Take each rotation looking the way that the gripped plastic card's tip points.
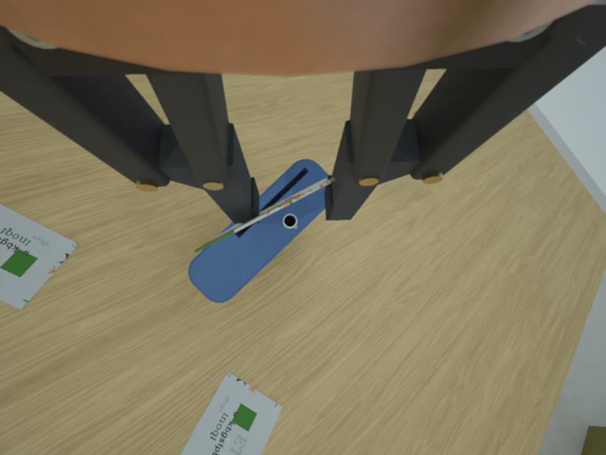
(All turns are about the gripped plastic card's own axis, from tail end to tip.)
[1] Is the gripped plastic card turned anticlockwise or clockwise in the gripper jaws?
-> anticlockwise
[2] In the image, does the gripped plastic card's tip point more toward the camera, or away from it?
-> away
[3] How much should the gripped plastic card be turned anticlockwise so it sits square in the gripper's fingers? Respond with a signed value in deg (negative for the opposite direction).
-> -26
